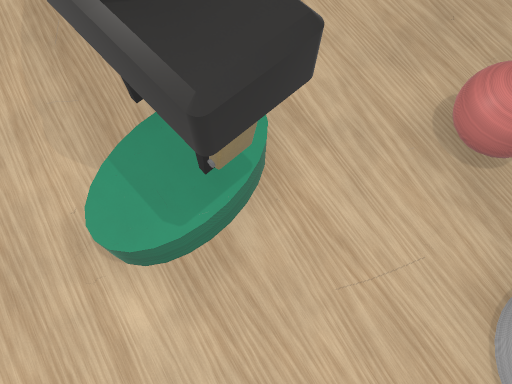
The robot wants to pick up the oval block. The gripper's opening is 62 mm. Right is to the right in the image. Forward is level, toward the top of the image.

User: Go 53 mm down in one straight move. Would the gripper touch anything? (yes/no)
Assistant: yes
